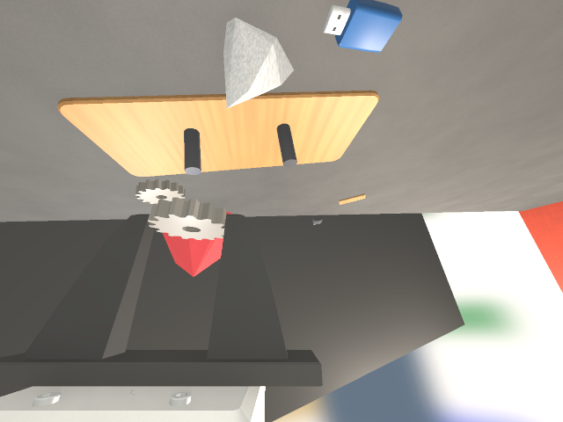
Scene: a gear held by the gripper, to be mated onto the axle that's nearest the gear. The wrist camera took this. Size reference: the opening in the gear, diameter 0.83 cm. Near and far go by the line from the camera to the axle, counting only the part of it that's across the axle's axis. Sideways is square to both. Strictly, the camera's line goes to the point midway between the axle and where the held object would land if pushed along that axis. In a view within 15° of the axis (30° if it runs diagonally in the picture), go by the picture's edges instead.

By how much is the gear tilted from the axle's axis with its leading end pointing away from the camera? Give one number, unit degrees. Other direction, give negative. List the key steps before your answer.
If it were straight, the gear would be seen about 71° from end-on
It's seen about 69° from end-on
Its rear end leans 71 - 69 = 2° toward the camera, so its leading end points away from the camera
Final answer: 2

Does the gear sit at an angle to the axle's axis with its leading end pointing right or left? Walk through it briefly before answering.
Leading end at (194, 214)
10 mm back along its center line: (190, 234)
If it were straight, that would be at (194, 234)
The difference has a component of 4.4 px left
At about 2.31 px/mm, that's 4.4 / 2.31 = 1.9 mm
Its rear end leans asin(1.9 / 10) = 11° that way, so its leading end points right
Final answer: right
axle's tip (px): (193, 171)
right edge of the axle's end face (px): (201, 171)
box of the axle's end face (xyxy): [184, 167, 201, 174]
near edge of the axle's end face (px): (192, 167)
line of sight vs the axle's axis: 60°
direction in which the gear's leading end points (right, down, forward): [0.00, -0.91, 0.42]
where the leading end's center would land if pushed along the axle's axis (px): (193, 171)
